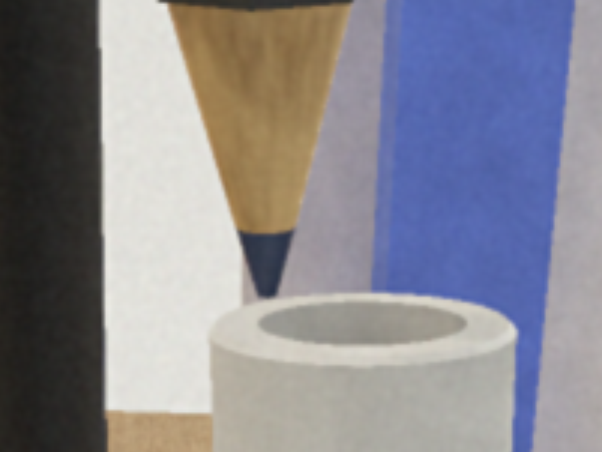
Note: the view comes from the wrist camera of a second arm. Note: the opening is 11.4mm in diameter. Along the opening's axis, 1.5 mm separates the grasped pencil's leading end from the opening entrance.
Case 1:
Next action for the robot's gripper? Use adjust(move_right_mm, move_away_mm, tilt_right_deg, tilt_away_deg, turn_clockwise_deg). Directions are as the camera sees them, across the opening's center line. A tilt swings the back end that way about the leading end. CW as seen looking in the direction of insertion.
adjust(5.1, 0.5, 0, 5, 0)
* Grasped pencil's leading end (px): [267, 295]
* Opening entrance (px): [362, 322]
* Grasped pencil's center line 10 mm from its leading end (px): [261, 95]
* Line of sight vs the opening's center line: 78°
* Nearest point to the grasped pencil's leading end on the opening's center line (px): [362, 293]
